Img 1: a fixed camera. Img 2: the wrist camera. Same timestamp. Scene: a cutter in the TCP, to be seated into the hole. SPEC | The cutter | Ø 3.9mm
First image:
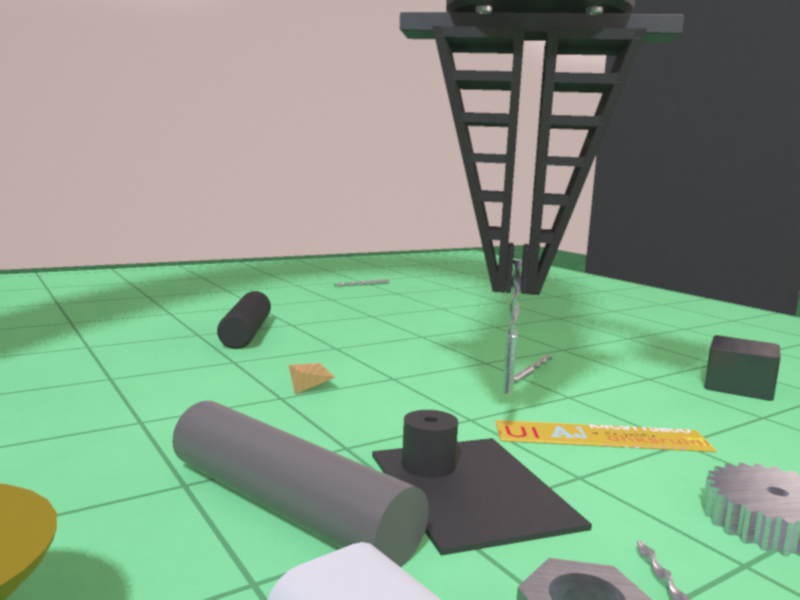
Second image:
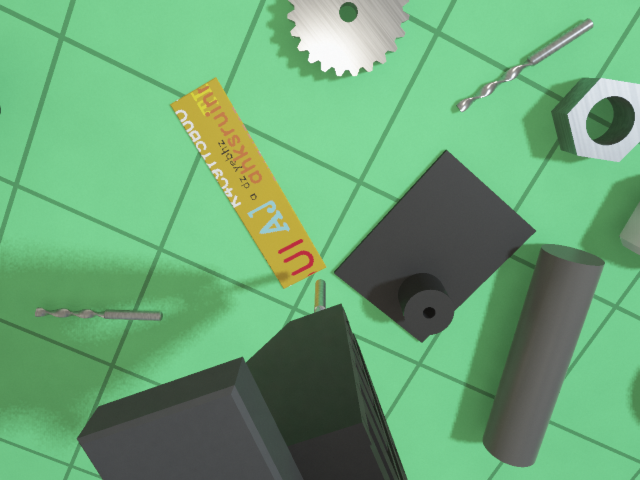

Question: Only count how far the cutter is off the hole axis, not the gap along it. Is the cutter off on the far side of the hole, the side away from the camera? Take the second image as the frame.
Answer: No

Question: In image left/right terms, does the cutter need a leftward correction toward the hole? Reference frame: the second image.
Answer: No
